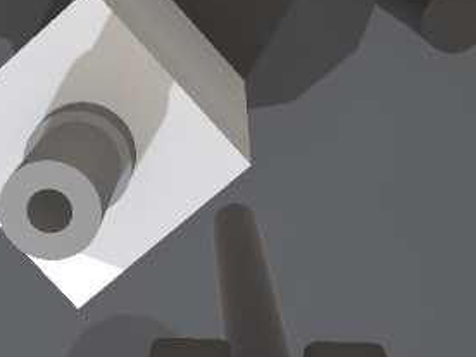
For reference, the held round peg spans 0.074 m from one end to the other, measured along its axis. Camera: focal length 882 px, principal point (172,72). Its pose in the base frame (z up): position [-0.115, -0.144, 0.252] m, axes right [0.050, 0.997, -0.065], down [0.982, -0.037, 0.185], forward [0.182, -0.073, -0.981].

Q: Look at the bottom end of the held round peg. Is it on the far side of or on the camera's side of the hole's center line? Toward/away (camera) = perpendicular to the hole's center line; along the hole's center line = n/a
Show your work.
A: Leading end at (235,226), hole at (49,211)
Gap along the axis ≈ 8.2 mm
Pushed straight in, it lands at (234,208)
Its miss has a component of 55.3 px towards the camera
Scale that way ≈ 5.95 px/mm
Offset = 55.3 / 5.95 = 9.3 mm
So: Camera's side
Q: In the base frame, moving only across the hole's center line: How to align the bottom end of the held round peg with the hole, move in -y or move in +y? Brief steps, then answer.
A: Move right ≈ -28.3 mm, along [0.32, 0.95, 0.00]
Move away from the camera ≈ 9.3 mm, along [0.95, -0.32, 0.00]
y: -28.3 × 0.95 + 9.3 × -0.32 = -29.9 mm
So: -y
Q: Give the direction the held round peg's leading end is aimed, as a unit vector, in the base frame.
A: [-0.03, -0.06, -1.00]
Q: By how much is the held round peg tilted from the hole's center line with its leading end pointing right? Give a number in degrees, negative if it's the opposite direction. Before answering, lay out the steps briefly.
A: Leading end at (235,226)
30 mm back along its center line: (252,325)
If it were straight, that would be at (236,318)
The difference has a component of 17.8 px right
At about 8.63 px/mm, that's 17.8 / 8.63 = 2.1 mm
Its back end leans asin(2.1 / 30) = 4° that way, so its leading end points left
So: -4
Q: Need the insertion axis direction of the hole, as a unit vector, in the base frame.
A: [0.00, 0.00, -1.00]
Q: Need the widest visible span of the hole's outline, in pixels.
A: 47 px
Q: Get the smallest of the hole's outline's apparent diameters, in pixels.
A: 44 px
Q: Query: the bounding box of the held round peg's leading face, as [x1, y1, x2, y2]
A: [210, 203, 259, 249]
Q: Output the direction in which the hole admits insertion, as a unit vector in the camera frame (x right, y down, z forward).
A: [0.06, -0.19, 0.98]
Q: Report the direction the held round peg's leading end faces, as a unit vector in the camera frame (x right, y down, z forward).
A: [0.00, -0.21, 0.98]
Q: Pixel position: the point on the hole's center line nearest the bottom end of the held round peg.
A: (38,229)
